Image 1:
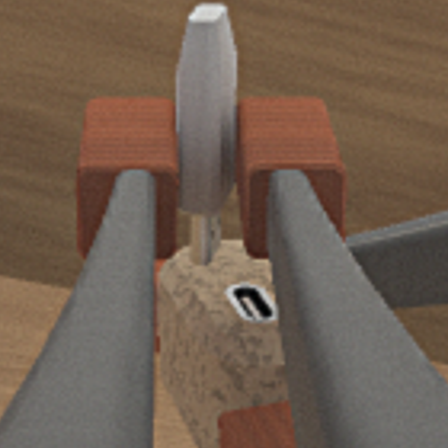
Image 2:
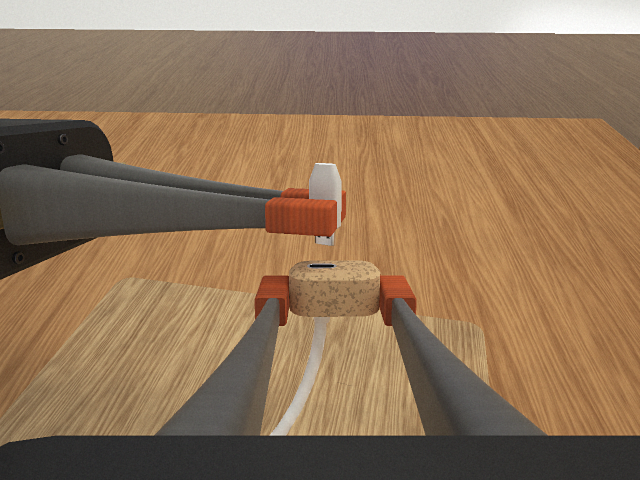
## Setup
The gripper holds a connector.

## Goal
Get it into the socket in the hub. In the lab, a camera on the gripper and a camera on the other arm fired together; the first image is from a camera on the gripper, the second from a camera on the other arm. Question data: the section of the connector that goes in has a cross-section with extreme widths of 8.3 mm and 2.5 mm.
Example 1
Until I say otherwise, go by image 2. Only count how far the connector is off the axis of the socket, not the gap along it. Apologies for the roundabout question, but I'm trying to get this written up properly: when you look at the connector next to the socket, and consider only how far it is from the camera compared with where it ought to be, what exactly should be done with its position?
Move it closer to the camera
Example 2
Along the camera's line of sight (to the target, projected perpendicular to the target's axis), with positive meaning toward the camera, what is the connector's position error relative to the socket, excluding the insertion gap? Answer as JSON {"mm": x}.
{"mm": -5.6}
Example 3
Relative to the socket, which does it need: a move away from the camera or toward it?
toward
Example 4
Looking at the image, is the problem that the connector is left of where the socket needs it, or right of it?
It's right of it.
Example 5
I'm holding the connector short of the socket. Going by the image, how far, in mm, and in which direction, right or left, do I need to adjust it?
1.1 mm, left
